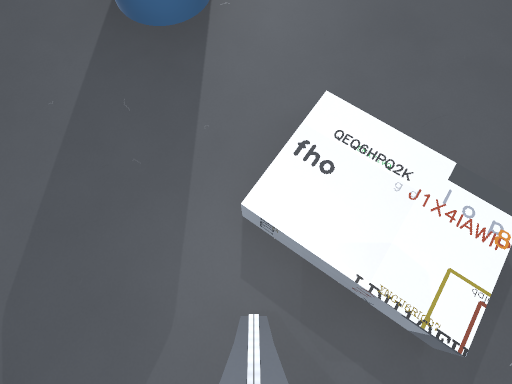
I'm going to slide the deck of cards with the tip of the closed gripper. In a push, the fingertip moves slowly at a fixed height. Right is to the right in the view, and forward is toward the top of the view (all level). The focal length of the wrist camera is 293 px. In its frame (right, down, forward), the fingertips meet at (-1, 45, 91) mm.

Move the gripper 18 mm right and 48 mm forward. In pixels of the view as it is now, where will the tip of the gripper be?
(302, 189)

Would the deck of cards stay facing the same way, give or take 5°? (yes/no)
no
